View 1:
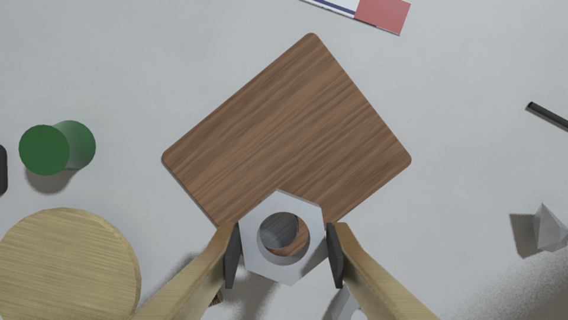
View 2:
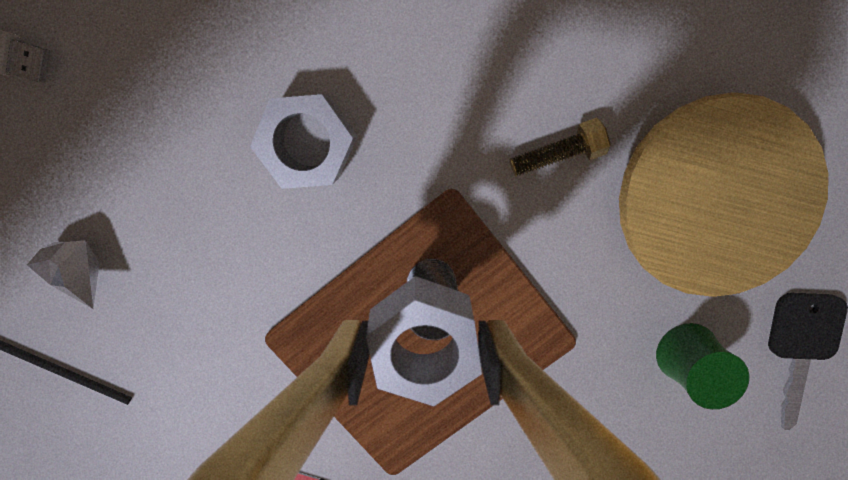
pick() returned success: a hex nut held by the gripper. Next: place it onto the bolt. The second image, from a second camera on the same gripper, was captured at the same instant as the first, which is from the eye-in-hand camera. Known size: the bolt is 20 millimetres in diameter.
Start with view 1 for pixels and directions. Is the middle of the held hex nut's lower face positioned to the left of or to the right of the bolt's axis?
right

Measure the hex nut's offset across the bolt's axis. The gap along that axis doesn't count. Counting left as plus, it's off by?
-3.2 mm

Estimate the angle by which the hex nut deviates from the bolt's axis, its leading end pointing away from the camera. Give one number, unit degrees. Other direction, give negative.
+8

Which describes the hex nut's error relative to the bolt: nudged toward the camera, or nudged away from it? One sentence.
It's nudged toward the camera.
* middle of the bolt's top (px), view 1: (276, 228)
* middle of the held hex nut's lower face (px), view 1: (283, 232)
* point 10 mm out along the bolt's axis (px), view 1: (276, 235)
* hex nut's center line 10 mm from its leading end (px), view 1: (283, 235)
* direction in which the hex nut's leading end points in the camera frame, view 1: [0.01, 0.01, 1.00]
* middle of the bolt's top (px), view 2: (433, 314)
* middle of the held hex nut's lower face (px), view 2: (424, 326)
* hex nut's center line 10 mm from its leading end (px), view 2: (424, 343)
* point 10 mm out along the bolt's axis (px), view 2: (434, 325)
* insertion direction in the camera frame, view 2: [0.00, -0.23, 0.97]
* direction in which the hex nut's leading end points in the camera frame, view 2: [-0.01, -0.36, 0.93]
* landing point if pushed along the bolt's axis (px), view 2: (423, 317)
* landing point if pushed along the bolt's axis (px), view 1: (284, 226)

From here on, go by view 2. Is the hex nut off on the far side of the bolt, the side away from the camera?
Yes
